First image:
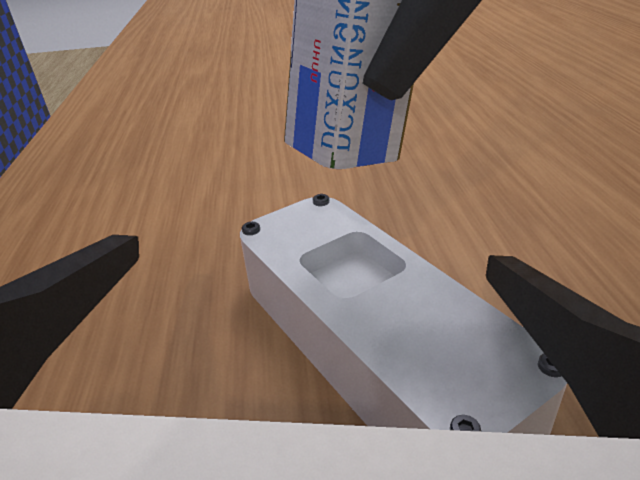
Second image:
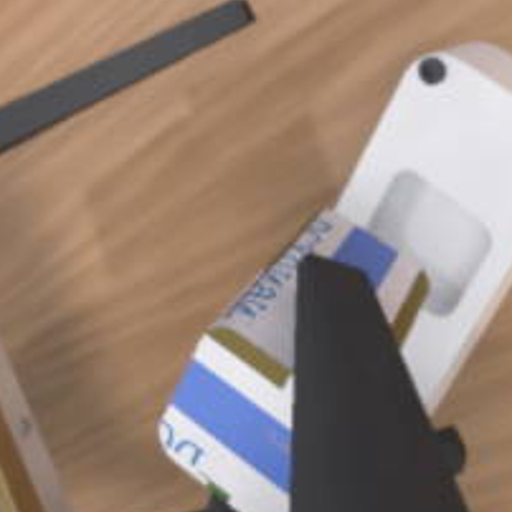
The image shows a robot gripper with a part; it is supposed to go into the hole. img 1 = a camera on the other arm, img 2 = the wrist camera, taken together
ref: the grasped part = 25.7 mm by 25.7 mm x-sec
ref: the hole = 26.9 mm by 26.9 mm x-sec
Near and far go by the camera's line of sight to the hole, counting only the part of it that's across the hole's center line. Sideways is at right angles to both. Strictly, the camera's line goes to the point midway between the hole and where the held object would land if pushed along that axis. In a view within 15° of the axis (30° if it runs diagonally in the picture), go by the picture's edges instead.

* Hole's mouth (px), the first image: (351, 262)
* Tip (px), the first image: (341, 149)
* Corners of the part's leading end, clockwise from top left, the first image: (277, 139), (350, 131), (406, 160), (330, 171)
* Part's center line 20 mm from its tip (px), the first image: (351, 75)
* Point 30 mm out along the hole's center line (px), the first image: (349, 178)
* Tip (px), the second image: (348, 290)
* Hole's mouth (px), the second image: (422, 242)
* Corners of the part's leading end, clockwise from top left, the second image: (319, 199), (438, 277), (378, 380), (266, 301)
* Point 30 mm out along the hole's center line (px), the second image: (360, 289)
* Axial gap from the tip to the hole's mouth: 37.6 mm
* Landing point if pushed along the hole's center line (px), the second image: (429, 231)
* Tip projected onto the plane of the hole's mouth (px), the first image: (345, 256)

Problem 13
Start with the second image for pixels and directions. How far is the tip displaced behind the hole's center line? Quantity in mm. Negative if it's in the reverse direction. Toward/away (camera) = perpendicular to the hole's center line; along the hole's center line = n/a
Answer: -3.2

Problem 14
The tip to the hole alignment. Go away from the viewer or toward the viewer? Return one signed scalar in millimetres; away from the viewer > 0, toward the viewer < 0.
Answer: 3.2

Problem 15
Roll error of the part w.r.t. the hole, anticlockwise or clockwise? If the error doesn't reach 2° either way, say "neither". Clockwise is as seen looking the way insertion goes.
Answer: neither

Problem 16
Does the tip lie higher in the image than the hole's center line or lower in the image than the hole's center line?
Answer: Higher

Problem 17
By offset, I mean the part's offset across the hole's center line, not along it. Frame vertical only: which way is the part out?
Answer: Toward the top

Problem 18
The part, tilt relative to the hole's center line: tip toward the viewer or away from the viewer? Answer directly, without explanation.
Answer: Away

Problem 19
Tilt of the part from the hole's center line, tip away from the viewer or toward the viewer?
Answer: Away
